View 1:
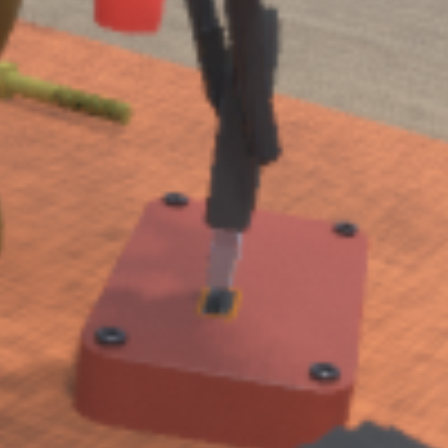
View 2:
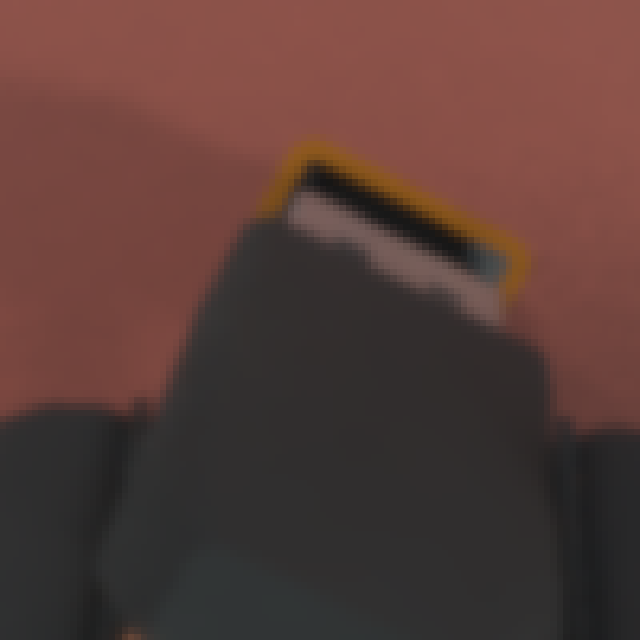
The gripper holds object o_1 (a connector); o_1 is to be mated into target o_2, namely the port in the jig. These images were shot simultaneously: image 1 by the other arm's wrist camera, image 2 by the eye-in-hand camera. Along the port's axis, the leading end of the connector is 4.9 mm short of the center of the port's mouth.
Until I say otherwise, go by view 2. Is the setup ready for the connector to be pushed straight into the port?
Yes. It's lined up and straight, so guide it straight in.

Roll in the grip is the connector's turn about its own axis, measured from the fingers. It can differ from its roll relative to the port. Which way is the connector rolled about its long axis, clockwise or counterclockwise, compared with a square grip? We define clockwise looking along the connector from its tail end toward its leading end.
clockwise
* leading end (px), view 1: x=221, y=276
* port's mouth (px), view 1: x=219, y=302
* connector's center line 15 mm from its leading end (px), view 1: x=232, y=199
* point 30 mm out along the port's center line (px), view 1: x=241, y=146
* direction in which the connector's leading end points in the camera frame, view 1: [-0.18, 0.91, 0.38]
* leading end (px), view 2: x=384, y=275
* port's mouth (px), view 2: x=390, y=245
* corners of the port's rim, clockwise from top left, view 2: x=310, y=154, x=514, y=257, x=470, y=334, x=267, y=231
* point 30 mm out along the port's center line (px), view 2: x=359, y=434
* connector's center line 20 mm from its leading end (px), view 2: x=363, y=400
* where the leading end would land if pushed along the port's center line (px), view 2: x=388, y=249
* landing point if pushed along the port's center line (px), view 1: x=218, y=301
